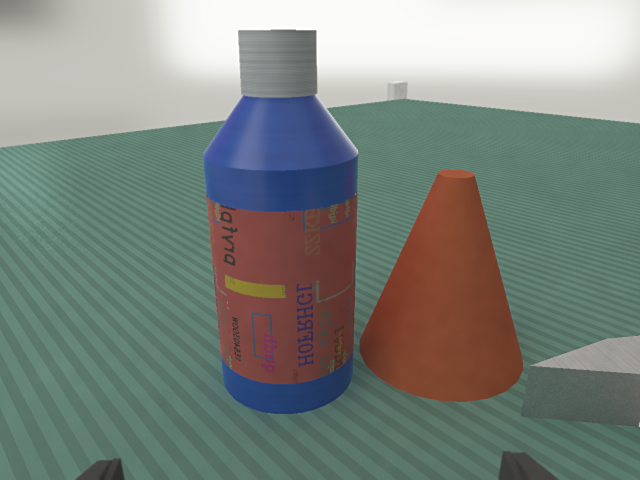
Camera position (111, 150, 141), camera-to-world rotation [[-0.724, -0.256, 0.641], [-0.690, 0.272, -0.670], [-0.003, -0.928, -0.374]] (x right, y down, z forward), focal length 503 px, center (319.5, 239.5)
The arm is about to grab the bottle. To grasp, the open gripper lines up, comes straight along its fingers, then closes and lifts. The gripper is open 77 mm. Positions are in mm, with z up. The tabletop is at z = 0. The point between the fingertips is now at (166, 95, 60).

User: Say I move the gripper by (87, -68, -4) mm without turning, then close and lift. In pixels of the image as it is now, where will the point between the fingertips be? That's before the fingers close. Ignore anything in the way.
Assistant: (277, 263)

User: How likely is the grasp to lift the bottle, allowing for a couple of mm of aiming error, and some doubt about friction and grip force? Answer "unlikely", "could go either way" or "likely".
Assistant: likely

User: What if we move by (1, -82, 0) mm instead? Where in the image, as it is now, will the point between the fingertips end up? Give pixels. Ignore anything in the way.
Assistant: (491, 316)

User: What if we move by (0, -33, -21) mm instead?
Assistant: (400, 455)
